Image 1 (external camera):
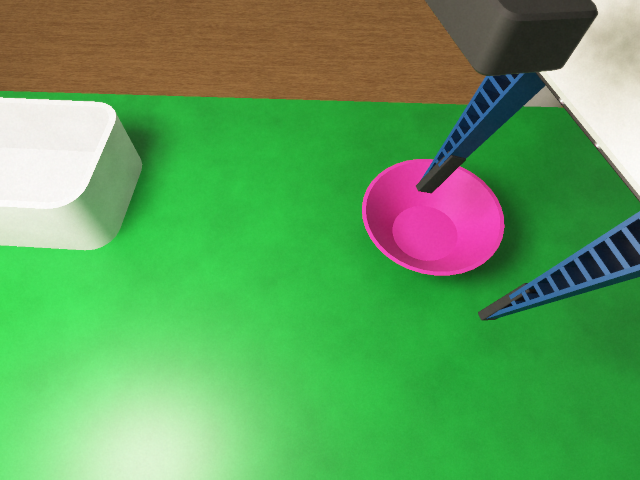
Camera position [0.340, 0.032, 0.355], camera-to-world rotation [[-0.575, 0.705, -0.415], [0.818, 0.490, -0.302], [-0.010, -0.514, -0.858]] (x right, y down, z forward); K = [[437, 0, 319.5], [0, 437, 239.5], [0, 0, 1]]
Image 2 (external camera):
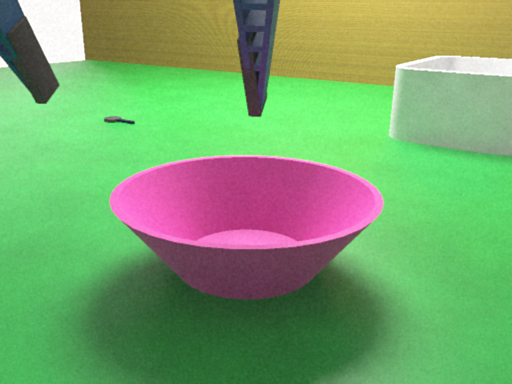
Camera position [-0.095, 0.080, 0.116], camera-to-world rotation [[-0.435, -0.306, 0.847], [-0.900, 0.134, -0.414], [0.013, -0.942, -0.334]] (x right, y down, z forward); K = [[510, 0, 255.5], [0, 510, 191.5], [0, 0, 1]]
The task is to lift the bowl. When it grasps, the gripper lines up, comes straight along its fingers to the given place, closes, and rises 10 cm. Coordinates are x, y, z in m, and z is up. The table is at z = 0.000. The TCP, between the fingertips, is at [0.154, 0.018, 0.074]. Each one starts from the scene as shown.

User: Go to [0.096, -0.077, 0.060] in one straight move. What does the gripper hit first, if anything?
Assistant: Nothing

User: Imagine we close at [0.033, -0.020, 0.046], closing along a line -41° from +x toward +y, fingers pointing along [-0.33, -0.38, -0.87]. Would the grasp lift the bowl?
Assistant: No

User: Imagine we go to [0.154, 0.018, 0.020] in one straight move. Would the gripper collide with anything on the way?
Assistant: No

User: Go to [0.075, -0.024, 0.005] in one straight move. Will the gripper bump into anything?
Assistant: Yes.

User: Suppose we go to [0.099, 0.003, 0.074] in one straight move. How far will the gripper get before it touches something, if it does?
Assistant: All the way
